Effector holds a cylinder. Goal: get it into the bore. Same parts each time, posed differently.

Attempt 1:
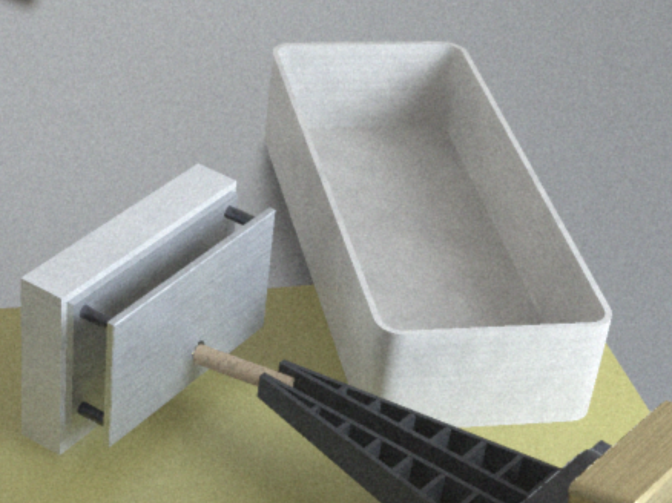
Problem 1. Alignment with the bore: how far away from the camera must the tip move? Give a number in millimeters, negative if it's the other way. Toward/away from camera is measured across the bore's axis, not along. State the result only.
1.2
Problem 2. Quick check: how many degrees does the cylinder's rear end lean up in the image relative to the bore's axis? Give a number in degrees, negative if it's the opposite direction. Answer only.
6
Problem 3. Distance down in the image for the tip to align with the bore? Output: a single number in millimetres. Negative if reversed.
-1.2
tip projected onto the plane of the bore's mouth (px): (195, 352)
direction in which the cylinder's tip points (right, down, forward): [-0.90, -0.33, 0.29]

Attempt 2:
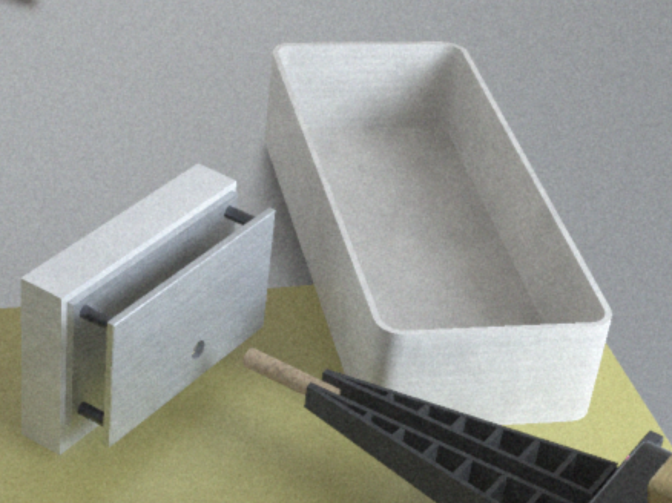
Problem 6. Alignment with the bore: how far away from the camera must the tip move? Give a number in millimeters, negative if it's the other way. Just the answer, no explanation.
-5.5
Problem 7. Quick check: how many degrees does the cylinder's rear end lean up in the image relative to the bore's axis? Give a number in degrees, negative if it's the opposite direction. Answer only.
1
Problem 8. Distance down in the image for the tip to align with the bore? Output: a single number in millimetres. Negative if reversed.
5.9
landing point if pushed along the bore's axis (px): (211, 338)
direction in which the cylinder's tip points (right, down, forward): [-0.83, -0.40, 0.39]

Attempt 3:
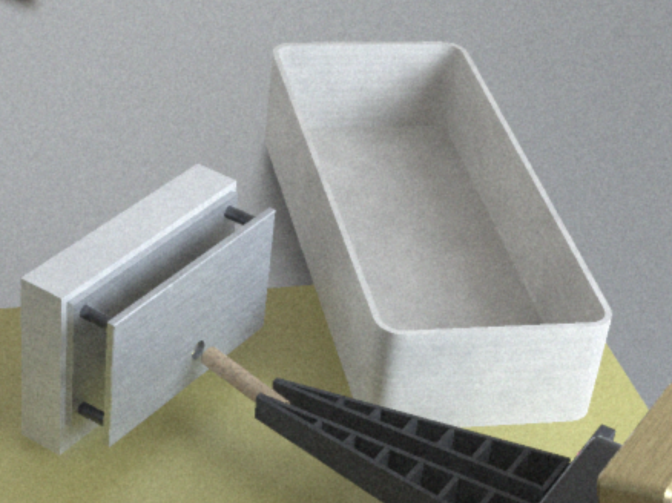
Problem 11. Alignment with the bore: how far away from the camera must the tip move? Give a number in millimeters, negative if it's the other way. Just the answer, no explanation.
-0.1
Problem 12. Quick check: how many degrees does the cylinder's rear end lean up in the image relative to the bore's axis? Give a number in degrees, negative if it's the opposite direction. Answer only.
-9
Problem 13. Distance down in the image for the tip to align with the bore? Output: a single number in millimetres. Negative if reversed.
-0.1
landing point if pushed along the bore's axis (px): (198, 350)
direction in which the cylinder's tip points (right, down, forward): [-0.73, -0.53, 0.43]

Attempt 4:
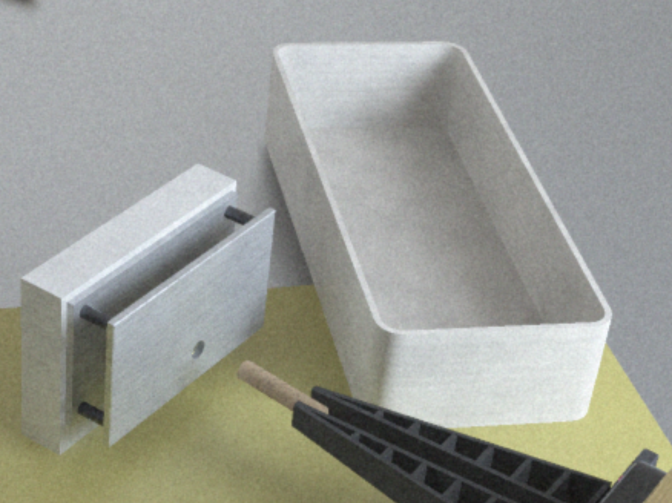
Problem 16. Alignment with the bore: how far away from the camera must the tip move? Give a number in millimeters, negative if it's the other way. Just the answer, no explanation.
1.0
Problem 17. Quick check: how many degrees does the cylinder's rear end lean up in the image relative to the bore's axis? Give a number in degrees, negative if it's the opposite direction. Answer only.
-4
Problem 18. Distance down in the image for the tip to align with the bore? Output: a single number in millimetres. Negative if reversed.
1.2
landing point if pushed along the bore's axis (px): (198, 346)
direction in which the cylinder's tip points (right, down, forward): [-0.74, -0.44, 0.51]

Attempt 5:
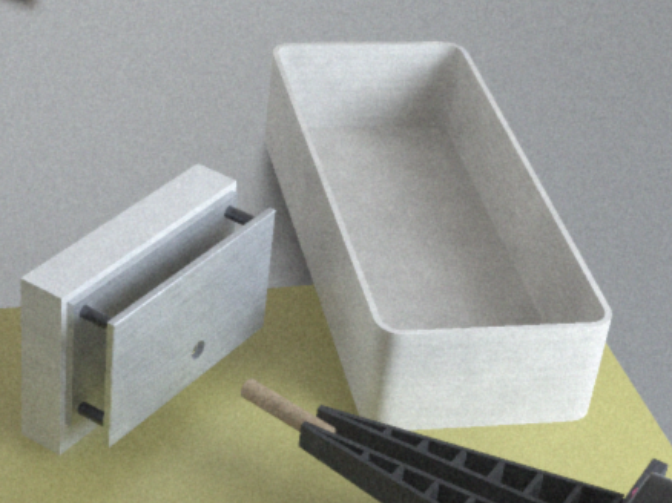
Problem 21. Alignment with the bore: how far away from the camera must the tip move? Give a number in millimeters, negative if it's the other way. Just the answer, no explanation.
6.0
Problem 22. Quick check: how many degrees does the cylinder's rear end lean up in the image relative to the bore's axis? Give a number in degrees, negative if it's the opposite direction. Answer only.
-4
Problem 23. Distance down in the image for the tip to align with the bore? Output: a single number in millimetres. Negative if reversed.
-4.2
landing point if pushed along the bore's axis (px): (186, 356)
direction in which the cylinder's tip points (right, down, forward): [-0.77, -0.45, 0.46]

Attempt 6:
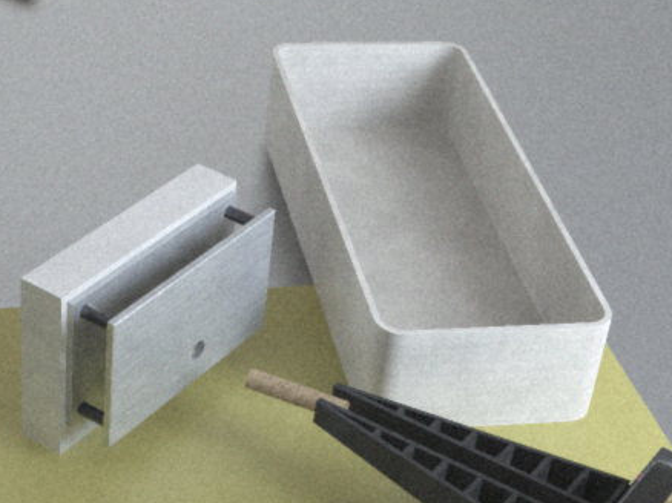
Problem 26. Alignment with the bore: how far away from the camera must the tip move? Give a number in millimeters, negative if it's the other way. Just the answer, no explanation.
1.0
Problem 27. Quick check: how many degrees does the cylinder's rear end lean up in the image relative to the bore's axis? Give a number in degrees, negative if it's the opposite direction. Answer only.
7
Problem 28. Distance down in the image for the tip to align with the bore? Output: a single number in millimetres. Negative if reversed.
-0.7
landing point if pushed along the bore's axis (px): (196, 351)
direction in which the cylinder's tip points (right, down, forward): [-0.91, -0.32, 0.26]

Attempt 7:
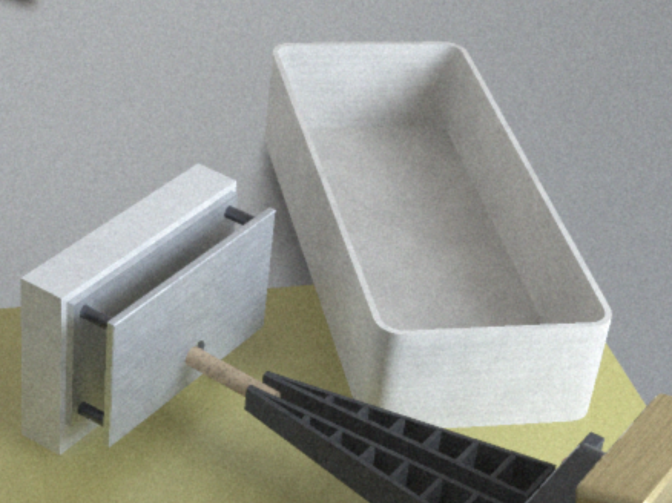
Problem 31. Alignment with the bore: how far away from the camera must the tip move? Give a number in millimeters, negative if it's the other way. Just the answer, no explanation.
3.4
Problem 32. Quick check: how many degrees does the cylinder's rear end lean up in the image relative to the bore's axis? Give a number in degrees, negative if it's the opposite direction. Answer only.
-2
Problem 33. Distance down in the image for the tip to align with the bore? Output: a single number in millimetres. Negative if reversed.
-2.9
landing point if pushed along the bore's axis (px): (190, 355)
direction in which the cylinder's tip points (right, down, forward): [-0.81, -0.44, 0.38]

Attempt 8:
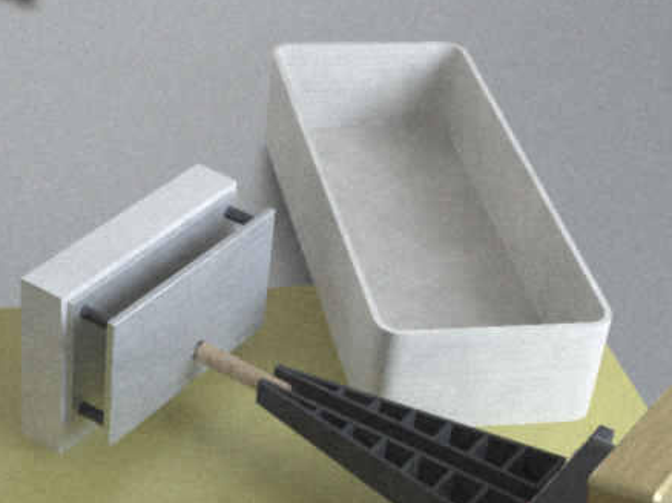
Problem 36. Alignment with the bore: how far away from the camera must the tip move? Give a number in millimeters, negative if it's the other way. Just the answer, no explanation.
0.0
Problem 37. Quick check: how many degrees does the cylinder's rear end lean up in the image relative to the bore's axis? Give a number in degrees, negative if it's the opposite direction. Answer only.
0
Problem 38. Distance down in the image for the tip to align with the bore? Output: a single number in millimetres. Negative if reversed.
0.0
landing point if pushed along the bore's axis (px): (198, 349)
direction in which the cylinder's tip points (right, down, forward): [-0.82, -0.41, 0.39]
